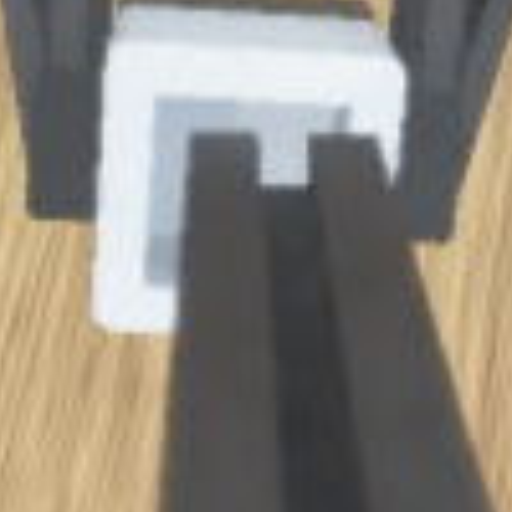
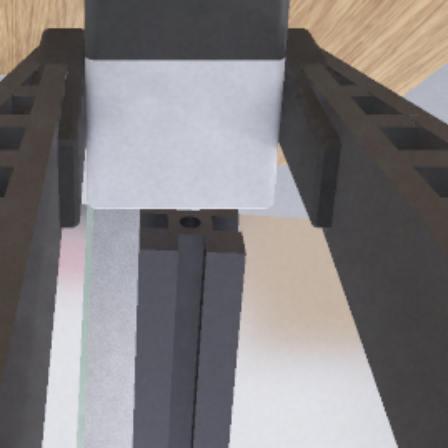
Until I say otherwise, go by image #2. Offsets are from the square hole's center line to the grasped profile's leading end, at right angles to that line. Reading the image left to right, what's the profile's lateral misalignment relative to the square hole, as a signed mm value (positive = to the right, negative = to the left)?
+3 mm
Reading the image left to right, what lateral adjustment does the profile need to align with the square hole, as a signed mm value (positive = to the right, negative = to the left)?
-3 mm
